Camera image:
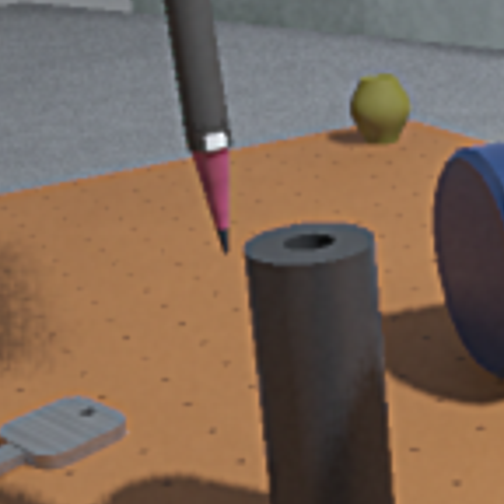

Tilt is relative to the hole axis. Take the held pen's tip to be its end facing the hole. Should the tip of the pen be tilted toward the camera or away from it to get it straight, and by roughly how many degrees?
Away from the camera, 6°
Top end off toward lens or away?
away
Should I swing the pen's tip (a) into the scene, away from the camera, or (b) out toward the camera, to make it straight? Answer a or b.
a
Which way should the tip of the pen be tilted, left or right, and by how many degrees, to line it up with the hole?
Left, 3 degrees
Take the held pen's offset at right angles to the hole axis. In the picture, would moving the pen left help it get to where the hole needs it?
No
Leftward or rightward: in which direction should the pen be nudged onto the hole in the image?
Rightward
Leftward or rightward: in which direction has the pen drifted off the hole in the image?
Leftward
